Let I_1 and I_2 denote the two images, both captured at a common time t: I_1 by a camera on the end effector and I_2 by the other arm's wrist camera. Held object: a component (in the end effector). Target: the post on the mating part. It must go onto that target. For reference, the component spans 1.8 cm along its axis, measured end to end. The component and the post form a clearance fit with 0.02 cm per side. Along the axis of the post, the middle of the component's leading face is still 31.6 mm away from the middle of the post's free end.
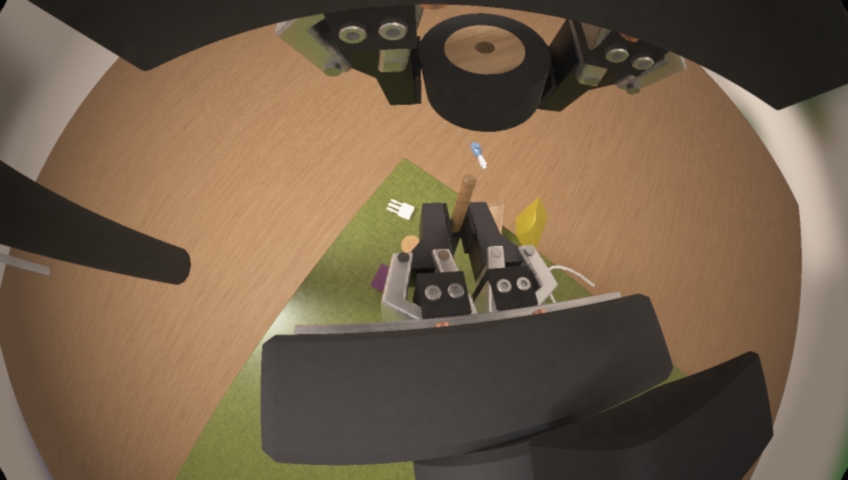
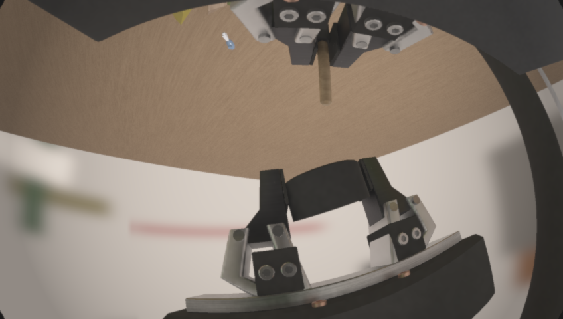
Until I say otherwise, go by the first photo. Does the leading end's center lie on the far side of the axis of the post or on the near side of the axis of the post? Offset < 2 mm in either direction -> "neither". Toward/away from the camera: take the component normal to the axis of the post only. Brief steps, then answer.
The first photo: leading end at (483, 87), post at (470, 177)
The second photo: leading end at (320, 175), post at (326, 104)
Let g be the gap along the axis, d the offset away from the first photo's camera, and s the offset to the right in the first photo
s ≈ -4.2 mm
In the first photo it looks 30.7 mm out along the axis: 0.74 g + 0.67 d + 0.02 s = 30.7
In the second photo it looks 33.5 mm out along the axis: 0.96 g + 0.22 d - 0.16 s = 33.5
Solving: g = 31.7 mm, d = 10.9 mm
Final answer: far side
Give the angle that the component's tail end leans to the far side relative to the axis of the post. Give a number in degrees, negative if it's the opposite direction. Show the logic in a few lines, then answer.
If it were straight, the component would be seen about 65° from end-on
It's seen about 43° from end-on
Its tail end leans 65 - 43 = 22° to the near side, so its leading end points to the far side
Final answer: -22
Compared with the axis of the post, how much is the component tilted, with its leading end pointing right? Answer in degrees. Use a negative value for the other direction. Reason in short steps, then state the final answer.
Leading end at (483, 87)
10 mm back along its center line: (484, 66)
If it were straight, that would be at (490, 61)
The difference has a component of 4.2 px left
At about 3.23 px/mm, that's 4.2 / 3.23 = 1.3 mm
Its tail end leans asin(1.3 / 10) = 7° that way, so its leading end points right
Final answer: 7
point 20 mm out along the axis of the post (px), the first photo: (483, 134)
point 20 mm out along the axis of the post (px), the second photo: (327, 150)
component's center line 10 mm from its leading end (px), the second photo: (327, 194)
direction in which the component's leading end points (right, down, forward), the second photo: [-0.27, -0.91, 0.31]
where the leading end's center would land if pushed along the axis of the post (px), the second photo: (320, 111)
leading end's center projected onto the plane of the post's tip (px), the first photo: (465, 156)
